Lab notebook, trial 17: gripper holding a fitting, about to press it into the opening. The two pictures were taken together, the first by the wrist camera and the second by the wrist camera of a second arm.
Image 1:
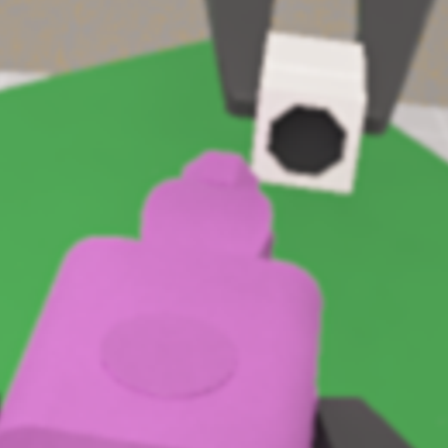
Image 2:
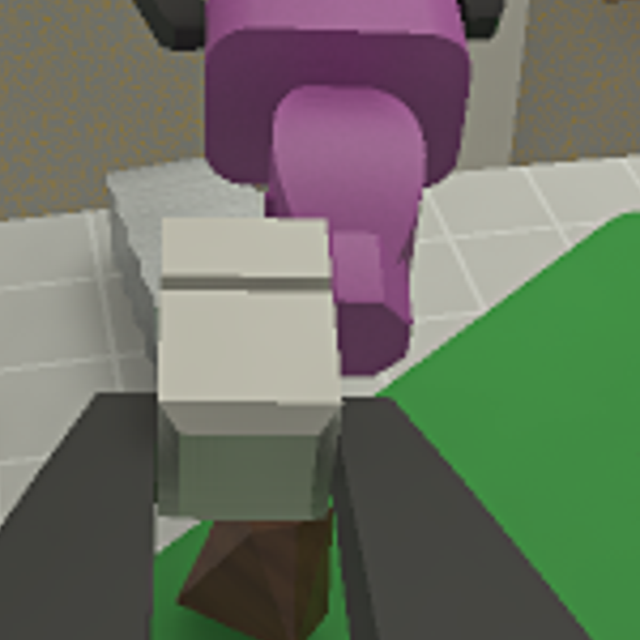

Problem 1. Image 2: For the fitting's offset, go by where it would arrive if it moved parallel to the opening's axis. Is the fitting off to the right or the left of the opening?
It's off to the right.
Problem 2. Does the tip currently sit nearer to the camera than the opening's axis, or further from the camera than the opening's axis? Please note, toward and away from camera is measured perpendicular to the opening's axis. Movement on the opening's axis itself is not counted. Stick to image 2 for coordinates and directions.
further
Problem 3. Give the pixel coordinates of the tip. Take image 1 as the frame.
(221, 184)
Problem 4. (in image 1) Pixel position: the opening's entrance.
(306, 140)
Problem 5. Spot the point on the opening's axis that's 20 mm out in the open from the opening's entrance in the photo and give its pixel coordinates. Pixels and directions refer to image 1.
(302, 208)
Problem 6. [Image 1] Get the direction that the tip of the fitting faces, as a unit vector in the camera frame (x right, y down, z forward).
[0.19, -0.60, 0.78]
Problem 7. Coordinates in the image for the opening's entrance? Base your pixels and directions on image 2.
(241, 278)
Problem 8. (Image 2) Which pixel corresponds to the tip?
(355, 340)
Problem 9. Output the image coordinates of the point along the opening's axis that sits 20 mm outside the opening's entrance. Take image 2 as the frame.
(237, 146)
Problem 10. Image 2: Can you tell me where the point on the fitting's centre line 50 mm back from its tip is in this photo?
(330, 52)
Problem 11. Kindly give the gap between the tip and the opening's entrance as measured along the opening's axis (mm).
0.6 mm
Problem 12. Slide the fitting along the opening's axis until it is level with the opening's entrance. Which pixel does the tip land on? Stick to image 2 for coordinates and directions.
(355, 345)
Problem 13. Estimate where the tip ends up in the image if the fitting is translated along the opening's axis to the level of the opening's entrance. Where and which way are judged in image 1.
(221, 183)
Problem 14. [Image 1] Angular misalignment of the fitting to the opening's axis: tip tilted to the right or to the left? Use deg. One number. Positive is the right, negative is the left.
1
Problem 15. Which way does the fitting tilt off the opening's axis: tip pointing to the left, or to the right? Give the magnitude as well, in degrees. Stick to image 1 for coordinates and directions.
right, 1°
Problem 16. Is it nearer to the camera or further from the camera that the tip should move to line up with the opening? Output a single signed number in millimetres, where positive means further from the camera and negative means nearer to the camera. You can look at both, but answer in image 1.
-8.7
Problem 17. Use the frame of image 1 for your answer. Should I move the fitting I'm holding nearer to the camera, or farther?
I should move it nearer.
